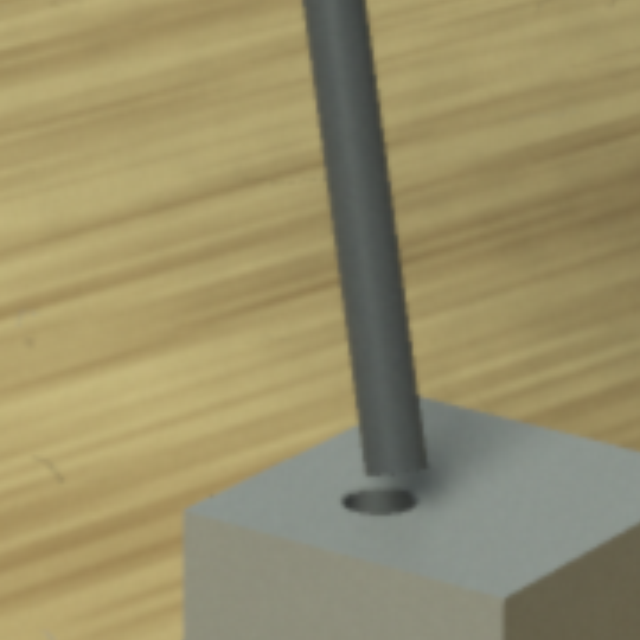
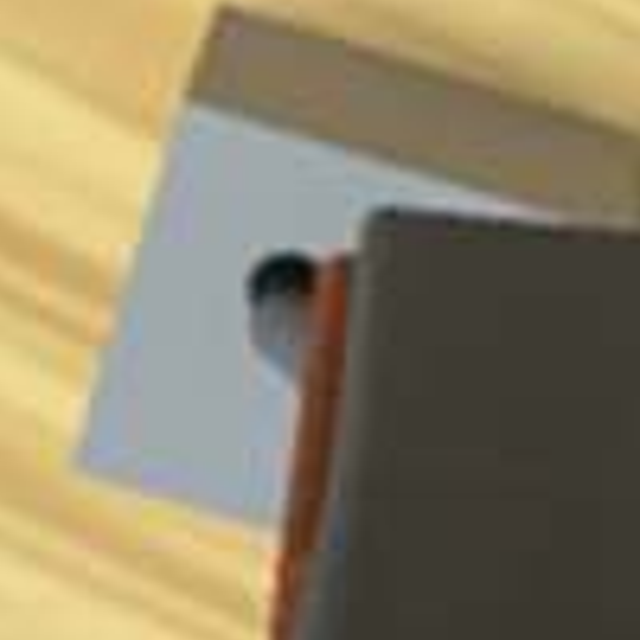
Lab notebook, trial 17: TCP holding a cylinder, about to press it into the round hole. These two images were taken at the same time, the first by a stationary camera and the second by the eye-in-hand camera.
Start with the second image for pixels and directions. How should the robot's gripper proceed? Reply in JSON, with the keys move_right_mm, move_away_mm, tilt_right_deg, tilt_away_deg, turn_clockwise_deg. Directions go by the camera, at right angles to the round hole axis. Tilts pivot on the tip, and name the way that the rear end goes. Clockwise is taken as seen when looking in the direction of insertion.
{"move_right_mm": -0.1, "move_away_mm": -1.3, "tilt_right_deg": -14, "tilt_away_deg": 18, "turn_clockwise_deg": 0}
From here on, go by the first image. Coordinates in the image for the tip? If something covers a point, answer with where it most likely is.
(397, 473)
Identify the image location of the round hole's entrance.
(379, 500)
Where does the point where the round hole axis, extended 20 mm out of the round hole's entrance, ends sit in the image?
(384, 233)
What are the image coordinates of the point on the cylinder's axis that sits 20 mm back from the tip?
(359, 193)
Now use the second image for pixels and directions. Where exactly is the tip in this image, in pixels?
(284, 326)
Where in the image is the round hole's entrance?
(289, 291)
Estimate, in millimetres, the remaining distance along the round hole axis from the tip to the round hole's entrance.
2.3 mm
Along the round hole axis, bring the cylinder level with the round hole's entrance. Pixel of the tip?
(287, 310)
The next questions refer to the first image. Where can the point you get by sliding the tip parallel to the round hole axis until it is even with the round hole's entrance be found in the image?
(396, 503)
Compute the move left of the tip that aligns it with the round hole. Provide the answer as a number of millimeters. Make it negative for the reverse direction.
1.2
